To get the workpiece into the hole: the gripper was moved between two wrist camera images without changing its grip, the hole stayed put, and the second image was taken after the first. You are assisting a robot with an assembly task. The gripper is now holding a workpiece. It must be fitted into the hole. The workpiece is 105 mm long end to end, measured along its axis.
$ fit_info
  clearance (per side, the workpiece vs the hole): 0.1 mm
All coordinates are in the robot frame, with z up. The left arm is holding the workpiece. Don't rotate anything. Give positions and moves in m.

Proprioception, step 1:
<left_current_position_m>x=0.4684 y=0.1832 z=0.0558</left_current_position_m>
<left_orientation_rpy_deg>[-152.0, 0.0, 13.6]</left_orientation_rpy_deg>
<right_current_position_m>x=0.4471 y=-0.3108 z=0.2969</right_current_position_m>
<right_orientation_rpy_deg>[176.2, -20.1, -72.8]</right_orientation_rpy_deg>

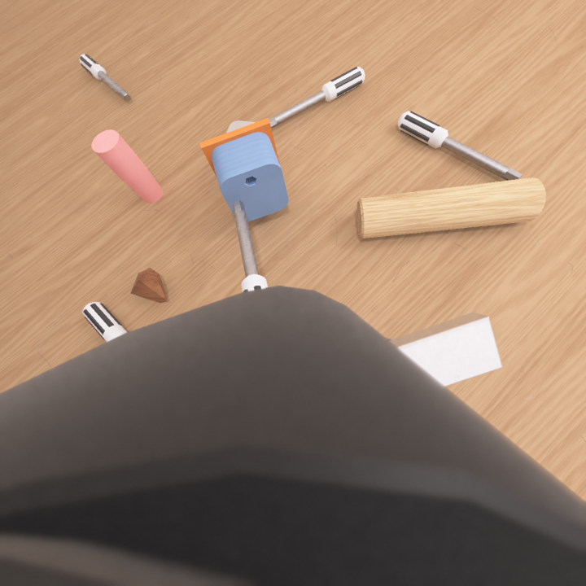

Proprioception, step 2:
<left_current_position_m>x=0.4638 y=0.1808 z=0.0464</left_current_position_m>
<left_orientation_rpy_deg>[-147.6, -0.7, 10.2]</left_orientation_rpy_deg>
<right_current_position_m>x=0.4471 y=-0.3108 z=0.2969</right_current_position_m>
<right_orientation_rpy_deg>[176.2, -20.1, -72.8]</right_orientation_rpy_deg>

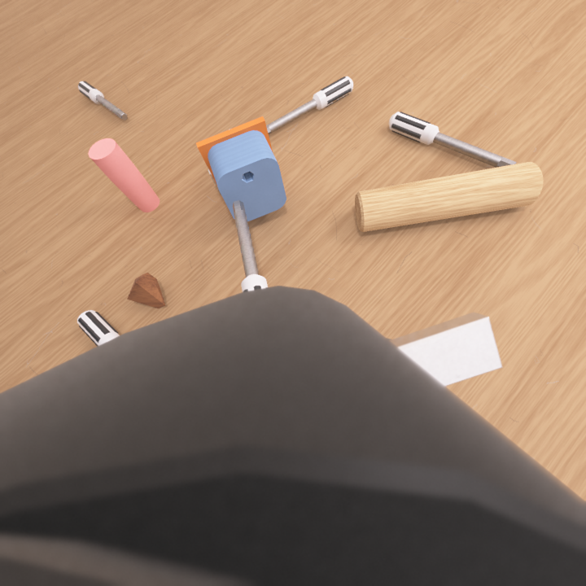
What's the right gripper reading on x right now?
0.4471 m

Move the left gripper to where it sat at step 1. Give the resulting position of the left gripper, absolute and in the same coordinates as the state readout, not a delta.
x=0.4684 y=0.1832 z=0.0558

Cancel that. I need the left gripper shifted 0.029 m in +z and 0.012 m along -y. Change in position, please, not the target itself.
x=0.0000 y=-0.0120 z=0.0290
